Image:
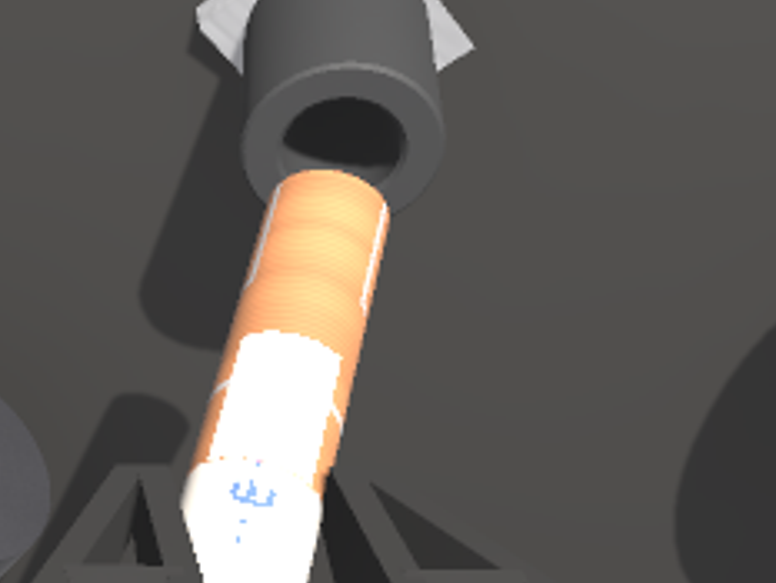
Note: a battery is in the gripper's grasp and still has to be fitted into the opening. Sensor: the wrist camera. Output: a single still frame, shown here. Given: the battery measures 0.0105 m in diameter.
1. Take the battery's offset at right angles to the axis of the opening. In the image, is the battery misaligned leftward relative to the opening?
Yes
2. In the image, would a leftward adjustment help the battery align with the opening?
No
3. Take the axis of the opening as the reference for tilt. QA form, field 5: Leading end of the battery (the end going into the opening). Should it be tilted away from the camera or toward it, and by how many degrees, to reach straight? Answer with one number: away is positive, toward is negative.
8°
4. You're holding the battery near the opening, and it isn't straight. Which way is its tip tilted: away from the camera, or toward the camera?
toward
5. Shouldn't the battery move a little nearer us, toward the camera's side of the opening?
No
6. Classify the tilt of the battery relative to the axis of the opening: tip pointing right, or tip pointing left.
right
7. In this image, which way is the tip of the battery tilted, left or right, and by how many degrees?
Right, 12 degrees
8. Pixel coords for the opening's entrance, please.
(340, 152)
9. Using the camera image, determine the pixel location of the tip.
(328, 211)
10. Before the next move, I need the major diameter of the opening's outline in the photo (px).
122
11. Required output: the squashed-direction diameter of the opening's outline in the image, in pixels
97
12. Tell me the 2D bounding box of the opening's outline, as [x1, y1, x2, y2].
[280, 101, 402, 200]
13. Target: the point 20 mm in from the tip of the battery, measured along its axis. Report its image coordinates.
(282, 384)
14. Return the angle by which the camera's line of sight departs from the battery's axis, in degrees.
45
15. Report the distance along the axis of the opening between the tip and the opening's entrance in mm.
12.8 mm
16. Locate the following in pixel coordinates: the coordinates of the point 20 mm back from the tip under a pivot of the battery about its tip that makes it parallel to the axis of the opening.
(333, 361)
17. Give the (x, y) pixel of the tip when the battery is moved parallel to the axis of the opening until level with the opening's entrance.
(325, 131)
